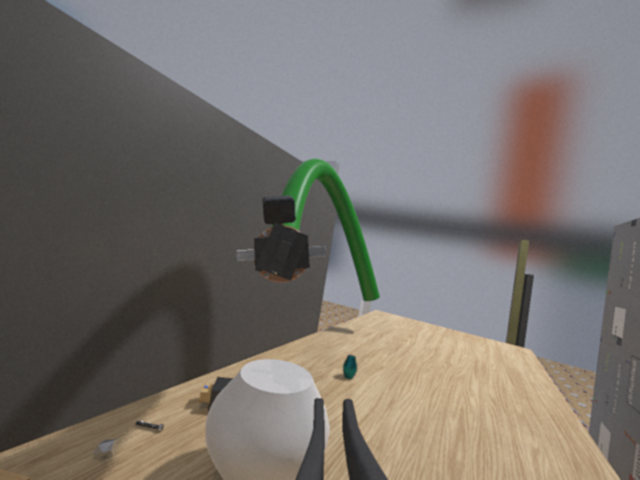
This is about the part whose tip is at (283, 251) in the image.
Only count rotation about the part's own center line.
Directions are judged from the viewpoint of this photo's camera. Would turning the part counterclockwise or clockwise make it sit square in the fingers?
Counterclockwise
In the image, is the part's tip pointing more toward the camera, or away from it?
Toward
